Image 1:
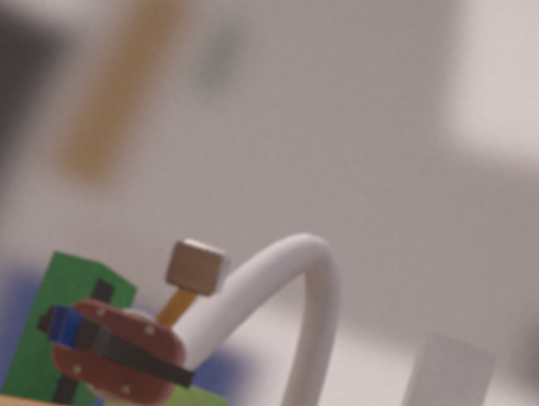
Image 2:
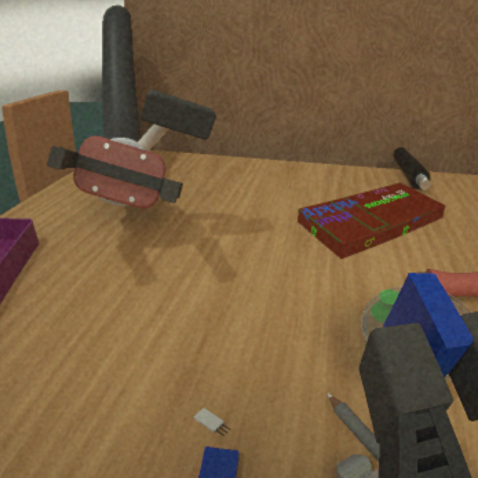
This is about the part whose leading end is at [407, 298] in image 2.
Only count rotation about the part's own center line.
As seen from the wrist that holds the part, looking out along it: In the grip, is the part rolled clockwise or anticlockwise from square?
Clockwise
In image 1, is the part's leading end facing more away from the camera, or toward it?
Toward
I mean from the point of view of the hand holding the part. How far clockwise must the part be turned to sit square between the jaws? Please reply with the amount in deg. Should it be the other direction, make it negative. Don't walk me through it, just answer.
-8
